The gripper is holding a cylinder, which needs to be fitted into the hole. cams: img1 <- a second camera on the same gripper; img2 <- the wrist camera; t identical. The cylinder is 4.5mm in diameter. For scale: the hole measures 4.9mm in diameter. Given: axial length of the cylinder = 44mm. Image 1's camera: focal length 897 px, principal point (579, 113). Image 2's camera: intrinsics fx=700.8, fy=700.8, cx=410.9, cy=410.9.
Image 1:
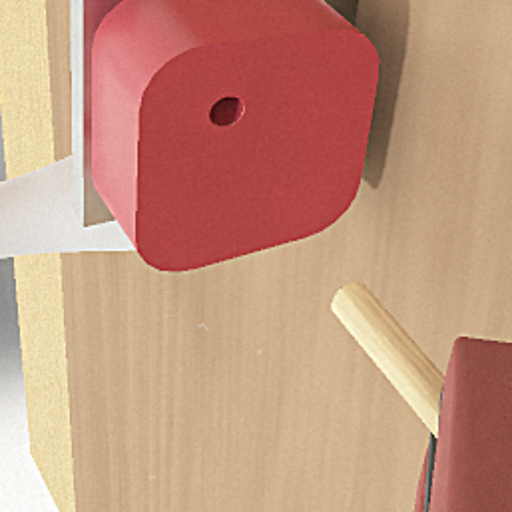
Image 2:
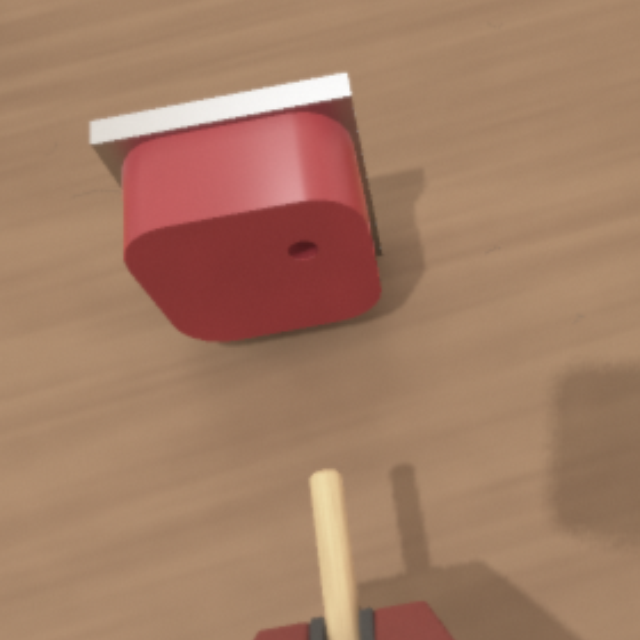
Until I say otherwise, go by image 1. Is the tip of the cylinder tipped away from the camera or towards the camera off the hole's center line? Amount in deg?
0°
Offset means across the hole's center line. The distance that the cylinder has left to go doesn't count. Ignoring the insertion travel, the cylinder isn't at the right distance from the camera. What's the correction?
Move it farther from the camera.
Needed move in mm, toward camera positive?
-2 mm
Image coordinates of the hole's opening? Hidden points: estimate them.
(227, 111)
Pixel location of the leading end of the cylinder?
(346, 295)
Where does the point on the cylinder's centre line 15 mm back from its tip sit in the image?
(420, 383)
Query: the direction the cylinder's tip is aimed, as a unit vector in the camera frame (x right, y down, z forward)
[-0.66, -0.50, 0.56]
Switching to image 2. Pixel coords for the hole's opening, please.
(303, 250)
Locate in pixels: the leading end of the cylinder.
(325, 473)
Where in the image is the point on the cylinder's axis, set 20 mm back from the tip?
(343, 621)
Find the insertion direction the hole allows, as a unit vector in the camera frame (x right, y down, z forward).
[-0.17, -0.91, 0.37]
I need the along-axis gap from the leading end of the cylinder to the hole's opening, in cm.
4.0 cm
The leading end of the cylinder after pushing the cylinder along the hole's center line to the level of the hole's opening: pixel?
(294, 236)
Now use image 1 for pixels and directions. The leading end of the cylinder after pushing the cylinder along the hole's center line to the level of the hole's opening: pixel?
(198, 119)
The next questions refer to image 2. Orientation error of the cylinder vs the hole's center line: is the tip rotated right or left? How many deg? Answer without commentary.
0°
